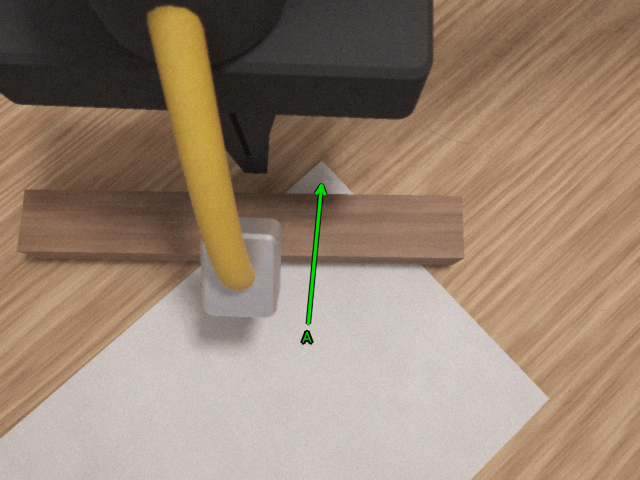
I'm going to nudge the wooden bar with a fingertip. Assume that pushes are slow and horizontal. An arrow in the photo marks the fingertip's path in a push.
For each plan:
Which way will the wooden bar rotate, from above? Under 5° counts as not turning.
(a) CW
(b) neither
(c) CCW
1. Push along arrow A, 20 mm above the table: c
